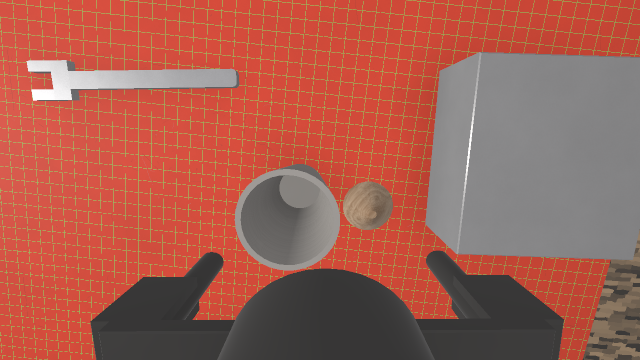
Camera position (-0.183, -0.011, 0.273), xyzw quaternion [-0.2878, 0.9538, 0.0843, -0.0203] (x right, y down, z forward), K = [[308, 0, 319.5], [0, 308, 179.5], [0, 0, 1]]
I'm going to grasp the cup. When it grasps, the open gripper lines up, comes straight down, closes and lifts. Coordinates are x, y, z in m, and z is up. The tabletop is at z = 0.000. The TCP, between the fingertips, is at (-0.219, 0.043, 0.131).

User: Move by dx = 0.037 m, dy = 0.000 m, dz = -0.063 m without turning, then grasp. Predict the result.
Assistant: It's held firmly, and lifts cleanly.
